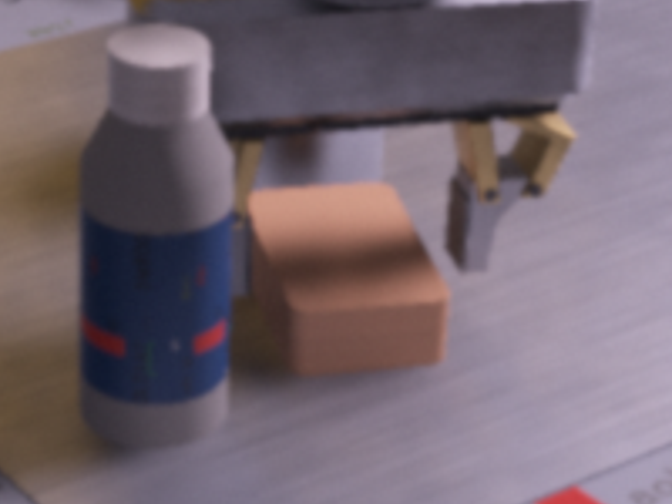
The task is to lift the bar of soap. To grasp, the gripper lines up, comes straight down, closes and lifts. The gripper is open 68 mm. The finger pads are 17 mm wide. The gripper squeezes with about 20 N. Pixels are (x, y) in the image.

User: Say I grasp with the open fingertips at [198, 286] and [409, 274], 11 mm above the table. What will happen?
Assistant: A finger hits the bar of soap on the way in.
